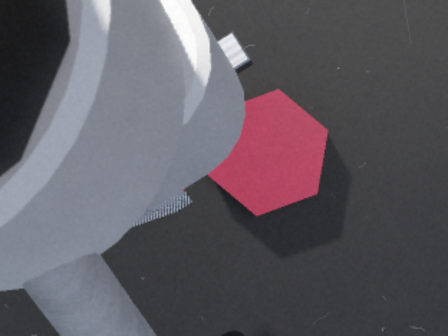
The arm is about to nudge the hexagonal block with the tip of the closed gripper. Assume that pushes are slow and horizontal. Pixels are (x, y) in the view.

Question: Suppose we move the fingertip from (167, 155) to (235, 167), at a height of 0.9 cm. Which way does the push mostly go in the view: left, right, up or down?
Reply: right

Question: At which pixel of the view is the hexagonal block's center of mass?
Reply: (267, 151)

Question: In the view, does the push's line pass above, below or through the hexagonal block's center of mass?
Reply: Below it

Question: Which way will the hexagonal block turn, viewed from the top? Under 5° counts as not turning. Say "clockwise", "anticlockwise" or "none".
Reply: anticlockwise
